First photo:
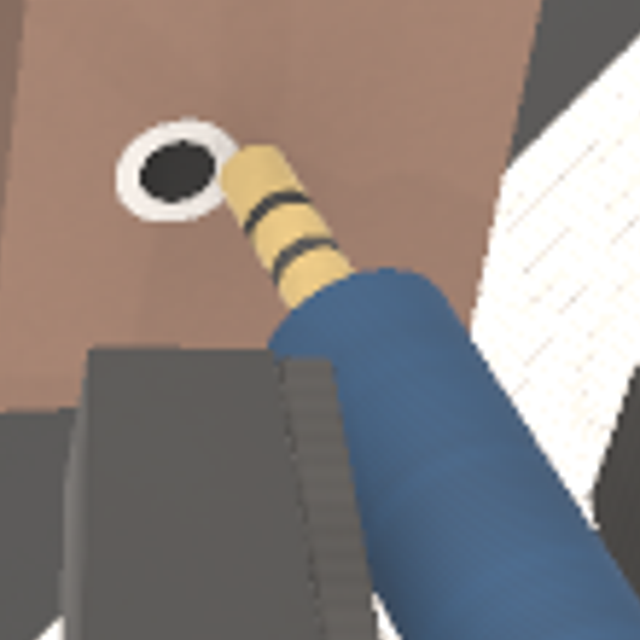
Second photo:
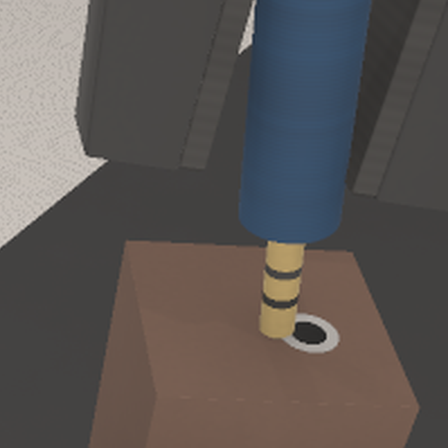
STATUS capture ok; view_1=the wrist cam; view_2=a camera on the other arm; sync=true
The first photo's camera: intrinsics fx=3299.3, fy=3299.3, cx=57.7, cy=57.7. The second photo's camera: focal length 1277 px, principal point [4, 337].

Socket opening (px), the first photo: [177, 171]
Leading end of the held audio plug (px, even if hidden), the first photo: [247, 166]
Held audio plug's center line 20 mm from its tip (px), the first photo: [408, 435]
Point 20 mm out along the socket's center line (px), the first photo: [275, 444]
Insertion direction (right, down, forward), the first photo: [-0.19, -0.58, 0.79]
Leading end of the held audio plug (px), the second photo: [276, 331]
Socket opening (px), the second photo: [308, 333]
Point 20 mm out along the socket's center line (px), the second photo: [359, 165]
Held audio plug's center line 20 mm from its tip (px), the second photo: [295, 161]
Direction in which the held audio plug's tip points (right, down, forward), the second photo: [0.05, 0.78, 0.62]
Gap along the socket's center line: 0.3 mm
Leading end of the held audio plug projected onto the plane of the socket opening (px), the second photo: [275, 333]
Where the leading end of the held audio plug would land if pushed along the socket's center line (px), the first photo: [246, 162]

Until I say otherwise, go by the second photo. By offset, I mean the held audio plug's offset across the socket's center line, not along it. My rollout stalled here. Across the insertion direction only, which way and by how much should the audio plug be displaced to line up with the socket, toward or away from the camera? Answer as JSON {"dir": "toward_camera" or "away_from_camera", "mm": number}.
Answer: {"dir": "away_from_camera", "mm": 1.6}

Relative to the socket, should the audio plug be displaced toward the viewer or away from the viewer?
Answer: Away from the viewer

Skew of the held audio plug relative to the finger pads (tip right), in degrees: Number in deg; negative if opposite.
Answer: 14

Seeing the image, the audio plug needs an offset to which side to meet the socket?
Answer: The right

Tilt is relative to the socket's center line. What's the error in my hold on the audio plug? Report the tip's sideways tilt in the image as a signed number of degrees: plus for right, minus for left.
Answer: 7°

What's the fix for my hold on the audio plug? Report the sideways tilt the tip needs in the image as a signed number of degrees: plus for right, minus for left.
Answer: -7°
